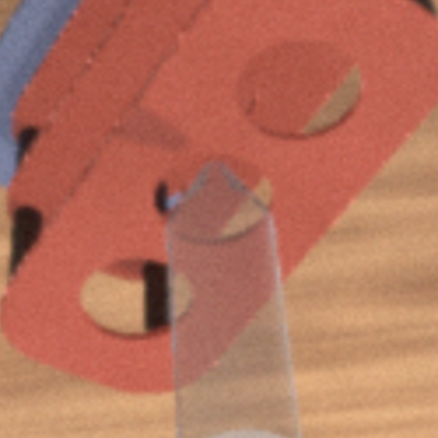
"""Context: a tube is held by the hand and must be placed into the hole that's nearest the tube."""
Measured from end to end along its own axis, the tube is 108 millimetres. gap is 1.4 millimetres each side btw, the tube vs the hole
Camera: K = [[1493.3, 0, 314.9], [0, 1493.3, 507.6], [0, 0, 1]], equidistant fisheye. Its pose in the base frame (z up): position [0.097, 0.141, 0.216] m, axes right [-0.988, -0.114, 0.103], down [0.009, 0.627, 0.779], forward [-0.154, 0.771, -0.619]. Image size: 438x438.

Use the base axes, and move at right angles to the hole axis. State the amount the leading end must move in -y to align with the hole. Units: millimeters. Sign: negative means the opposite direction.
-8
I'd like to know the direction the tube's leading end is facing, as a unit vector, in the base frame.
[0.00, 0.00, -1.00]
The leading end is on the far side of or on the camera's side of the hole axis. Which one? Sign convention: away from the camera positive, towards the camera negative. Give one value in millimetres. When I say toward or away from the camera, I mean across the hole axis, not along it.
-8
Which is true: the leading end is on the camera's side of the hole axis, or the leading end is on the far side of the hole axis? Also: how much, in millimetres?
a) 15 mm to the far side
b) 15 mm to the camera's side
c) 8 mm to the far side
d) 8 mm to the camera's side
d
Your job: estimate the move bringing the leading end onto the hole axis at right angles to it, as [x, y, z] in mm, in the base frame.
[-0.4, 7.5, 0.0]
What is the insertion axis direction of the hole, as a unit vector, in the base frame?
[0.00, 0.00, -1.00]
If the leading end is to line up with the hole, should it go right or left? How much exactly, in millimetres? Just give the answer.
left, 1 mm
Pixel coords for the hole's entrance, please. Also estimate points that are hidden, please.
(213, 200)
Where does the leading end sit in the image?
(214, 170)
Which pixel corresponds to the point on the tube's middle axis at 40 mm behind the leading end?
(234, 382)
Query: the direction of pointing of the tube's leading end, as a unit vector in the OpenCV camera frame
[-0.10, -0.78, 0.62]
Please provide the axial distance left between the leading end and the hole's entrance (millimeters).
3 mm
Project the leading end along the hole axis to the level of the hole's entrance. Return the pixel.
(213, 158)
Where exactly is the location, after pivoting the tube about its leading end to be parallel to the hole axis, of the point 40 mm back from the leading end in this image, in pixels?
(234, 382)
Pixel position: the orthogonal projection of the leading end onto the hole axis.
(214, 213)
